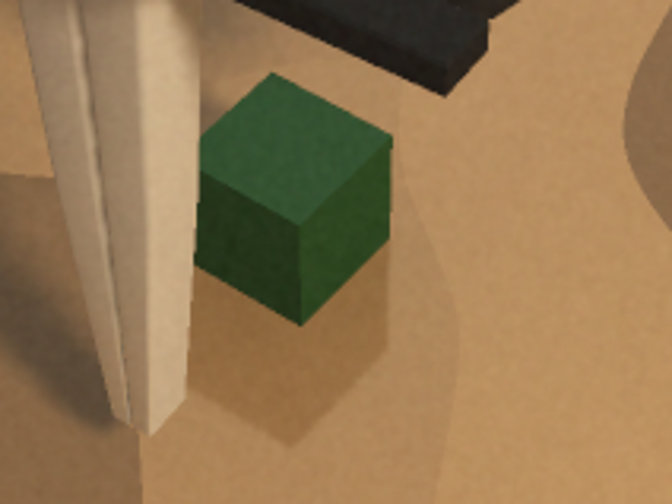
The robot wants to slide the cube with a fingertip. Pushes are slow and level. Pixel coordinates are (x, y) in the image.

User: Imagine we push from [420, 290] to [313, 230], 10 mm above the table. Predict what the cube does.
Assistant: It slides along with almost no turn.
